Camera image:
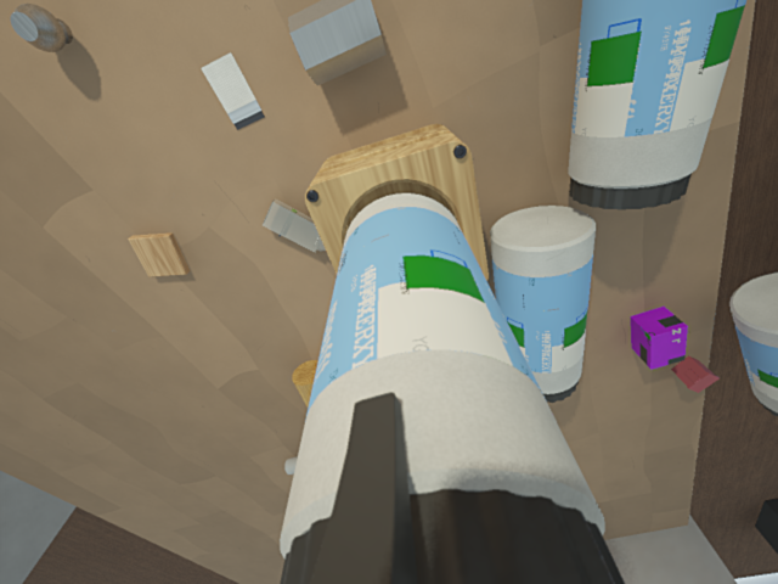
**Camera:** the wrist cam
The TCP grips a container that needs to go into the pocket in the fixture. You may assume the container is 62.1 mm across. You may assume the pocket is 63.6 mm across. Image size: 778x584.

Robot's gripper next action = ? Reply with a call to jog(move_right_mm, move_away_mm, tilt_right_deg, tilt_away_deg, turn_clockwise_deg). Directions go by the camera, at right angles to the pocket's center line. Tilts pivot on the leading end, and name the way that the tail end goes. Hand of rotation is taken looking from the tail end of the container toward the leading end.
jog(0.0, -0.2, 0, 0, 0)
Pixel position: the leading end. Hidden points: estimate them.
(403, 250)
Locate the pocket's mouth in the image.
(402, 240)
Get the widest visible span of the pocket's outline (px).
114
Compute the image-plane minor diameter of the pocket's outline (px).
105
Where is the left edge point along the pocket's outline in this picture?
(346, 248)
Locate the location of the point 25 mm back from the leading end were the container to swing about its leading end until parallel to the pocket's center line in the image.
(406, 275)
